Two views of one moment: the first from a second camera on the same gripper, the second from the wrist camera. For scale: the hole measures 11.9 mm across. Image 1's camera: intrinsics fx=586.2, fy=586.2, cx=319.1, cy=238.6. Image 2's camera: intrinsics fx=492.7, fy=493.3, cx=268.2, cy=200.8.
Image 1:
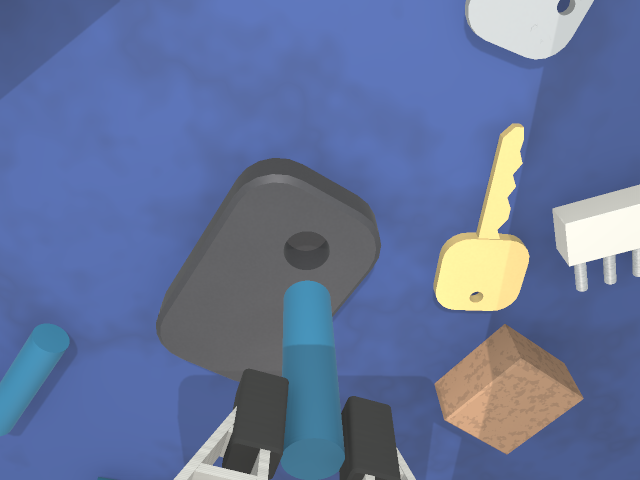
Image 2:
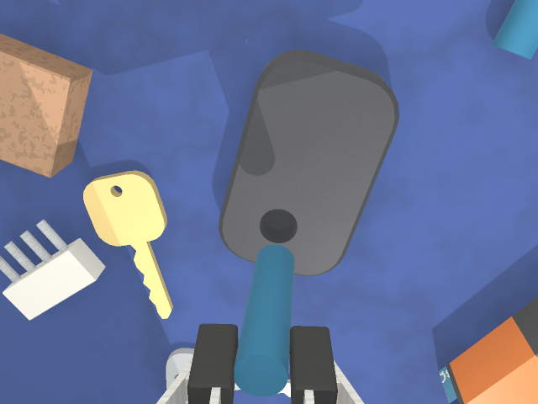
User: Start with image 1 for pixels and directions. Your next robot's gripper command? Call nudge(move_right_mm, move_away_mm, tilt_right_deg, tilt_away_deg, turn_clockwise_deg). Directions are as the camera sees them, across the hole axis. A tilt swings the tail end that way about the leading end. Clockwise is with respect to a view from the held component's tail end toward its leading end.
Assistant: nudge(0.3, 0.3, 0, 0, 0)
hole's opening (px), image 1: (306, 251)
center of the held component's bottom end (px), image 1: (307, 299)
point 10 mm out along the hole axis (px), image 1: (307, 273)
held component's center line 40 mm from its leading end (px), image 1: (312, 445)
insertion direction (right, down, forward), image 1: [-0.04, -0.53, 0.85]
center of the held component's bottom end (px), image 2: (275, 261)
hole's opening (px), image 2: (278, 226)
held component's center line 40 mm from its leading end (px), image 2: (261, 366)
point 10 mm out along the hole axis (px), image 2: (276, 241)
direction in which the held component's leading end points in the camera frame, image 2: [0.08, -0.41, 0.91]
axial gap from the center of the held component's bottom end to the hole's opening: 20.7 mm
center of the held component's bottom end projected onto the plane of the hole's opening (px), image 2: (279, 227)
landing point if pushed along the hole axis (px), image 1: (305, 250)
